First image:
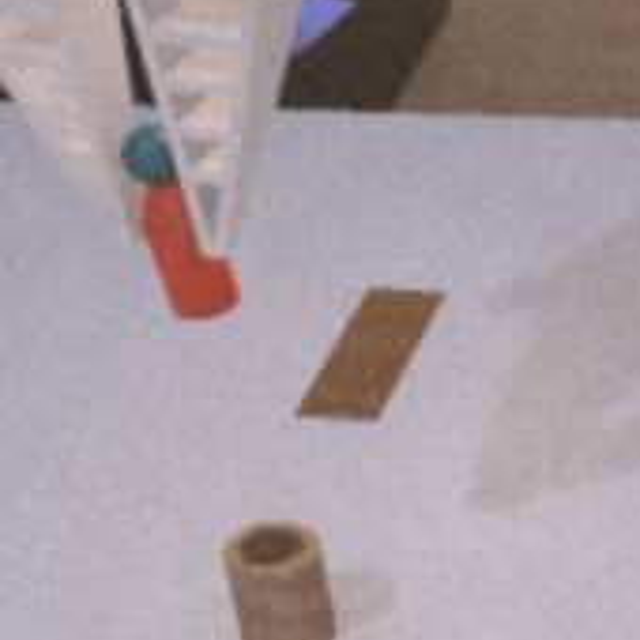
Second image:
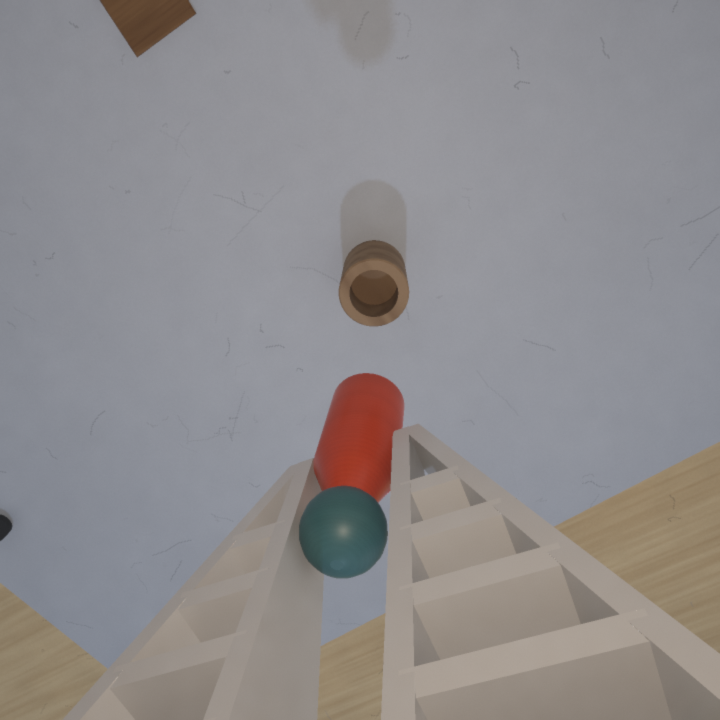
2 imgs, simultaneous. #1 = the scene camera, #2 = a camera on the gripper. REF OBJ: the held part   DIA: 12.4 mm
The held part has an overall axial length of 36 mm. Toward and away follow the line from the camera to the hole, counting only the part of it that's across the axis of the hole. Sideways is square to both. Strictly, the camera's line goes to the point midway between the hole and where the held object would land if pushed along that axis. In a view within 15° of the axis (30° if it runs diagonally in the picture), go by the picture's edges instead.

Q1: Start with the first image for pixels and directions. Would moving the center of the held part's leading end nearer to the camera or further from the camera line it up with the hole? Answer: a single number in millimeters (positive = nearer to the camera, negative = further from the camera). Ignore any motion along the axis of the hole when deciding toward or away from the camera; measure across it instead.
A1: -0.8

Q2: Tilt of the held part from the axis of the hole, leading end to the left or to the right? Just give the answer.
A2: right

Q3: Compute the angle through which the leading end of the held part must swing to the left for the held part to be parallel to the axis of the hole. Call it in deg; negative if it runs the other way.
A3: 6
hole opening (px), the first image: (271, 546)
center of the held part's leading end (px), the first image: (207, 304)
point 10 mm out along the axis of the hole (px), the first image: (262, 506)
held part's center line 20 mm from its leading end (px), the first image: (173, 208)
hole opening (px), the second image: (373, 293)
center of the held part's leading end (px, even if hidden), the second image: (368, 403)
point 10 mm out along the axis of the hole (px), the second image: (373, 305)
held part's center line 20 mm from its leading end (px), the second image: (353, 477)
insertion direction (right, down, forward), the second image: [0.03, -0.40, 0.92]
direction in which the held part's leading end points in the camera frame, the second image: [0.12, -0.46, 0.88]
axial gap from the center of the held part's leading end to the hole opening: 56.7 mm
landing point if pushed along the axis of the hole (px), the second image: (371, 301)
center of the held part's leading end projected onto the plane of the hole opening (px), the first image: (260, 550)
